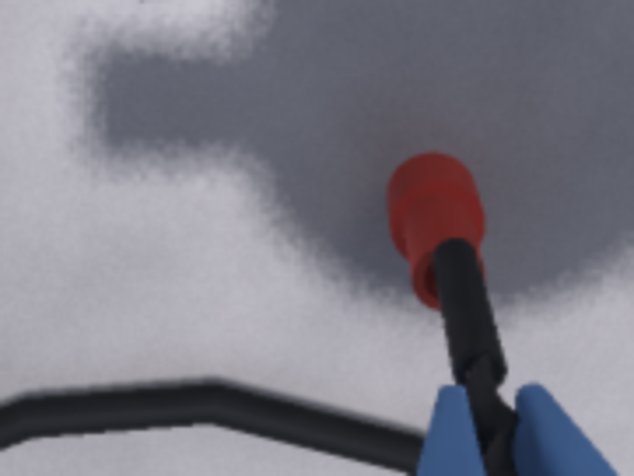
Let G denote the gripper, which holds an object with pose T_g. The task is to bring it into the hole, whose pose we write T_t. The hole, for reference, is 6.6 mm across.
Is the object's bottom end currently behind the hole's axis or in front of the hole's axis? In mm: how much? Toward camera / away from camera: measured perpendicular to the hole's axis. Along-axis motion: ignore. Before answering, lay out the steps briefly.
Leading end at (454, 256), hole at (448, 279)
Gap along the axis ≈ 1.0 mm
Pushed straight in, it lands at (453, 253)
Its miss has a component of 24.1 px toward the viewer
Scale that way ≈ 7.08 px/mm
Offset = 24.1 / 7.08 = 3.4 mm
Answer: In front, 3.4 mm

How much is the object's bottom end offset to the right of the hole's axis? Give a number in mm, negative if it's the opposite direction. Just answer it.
+1.3
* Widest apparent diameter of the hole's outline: 51 px
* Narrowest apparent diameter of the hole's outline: 46 px
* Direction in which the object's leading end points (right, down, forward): [-0.06, -0.35, 0.93]
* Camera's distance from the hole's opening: 16.6 cm
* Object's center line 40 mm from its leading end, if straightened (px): (492, 425)
